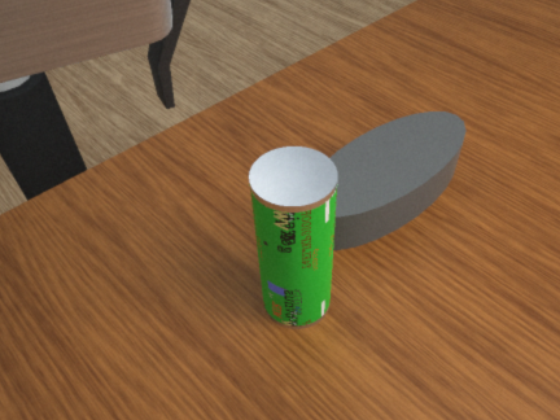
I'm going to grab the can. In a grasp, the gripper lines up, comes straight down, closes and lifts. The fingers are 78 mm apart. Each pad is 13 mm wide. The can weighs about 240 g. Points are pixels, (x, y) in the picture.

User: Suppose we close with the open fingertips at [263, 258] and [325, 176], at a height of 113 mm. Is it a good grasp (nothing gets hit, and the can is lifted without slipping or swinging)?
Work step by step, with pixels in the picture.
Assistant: Way in: clear.
The fingers overlap it by 21 mm from their tips.
Width at the pads: 54 mm
Once gripped, the pads press on it about 5° from head-on.
Weight: about 240 g
Center of mass: [295, 246], 7 mm horizontally from the middle of where it's gripped
The pads can hold that.
Answer: Yes.
